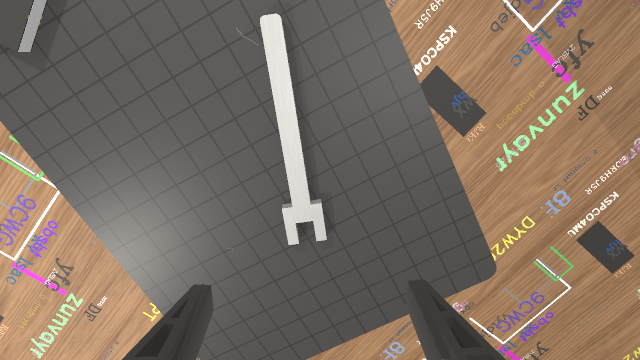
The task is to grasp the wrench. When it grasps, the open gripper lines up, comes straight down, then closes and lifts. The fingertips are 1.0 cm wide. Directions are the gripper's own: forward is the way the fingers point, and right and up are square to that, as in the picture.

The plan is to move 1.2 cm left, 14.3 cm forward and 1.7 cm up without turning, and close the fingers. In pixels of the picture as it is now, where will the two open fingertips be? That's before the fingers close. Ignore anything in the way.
(243, 144) and (338, 143)

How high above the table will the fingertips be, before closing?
0.3 cm

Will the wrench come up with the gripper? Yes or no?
Yes

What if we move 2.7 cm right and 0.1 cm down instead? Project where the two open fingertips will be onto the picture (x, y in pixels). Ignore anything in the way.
(293, 298) and (483, 294)

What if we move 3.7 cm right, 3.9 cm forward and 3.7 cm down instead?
(319, 308) and (456, 305)

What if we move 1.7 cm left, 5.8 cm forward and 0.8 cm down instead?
(207, 235) and (340, 233)

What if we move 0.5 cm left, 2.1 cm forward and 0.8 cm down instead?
(213, 281) and (378, 277)
